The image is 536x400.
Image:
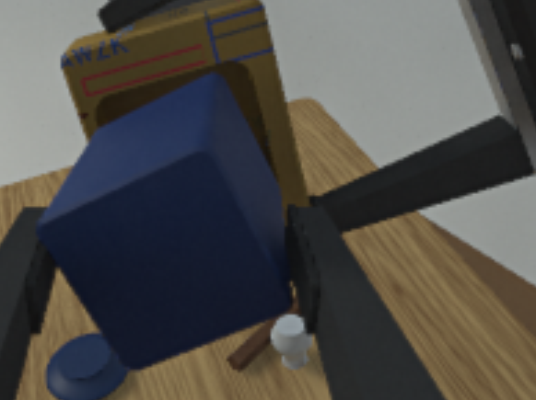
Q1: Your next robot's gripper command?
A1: Tilt the held object's back end 5° to the right, pivoting on its leading end. Twist it 12° clockwise, as seen from its back end. Then slide it straight in.

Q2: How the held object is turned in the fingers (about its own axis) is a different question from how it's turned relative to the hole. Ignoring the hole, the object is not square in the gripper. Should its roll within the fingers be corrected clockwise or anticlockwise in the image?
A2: Clockwise

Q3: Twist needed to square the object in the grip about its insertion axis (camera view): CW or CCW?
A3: CW

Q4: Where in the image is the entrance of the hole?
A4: (189, 153)

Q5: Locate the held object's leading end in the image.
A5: (187, 164)

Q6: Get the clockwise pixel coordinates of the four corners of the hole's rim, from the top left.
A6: (88, 100), (247, 55), (284, 203), (137, 241)

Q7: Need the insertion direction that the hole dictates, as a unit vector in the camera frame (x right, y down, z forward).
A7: [0.00, -0.37, 0.93]

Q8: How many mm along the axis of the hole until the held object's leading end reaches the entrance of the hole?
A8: Can't tell exactly at this size: roughly 0 to 24 mm. A closer look would settle it.

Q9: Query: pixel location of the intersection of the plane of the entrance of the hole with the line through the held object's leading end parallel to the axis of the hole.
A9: (186, 151)

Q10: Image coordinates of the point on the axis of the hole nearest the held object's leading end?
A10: (190, 166)

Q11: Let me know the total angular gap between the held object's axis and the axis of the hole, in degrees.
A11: 6
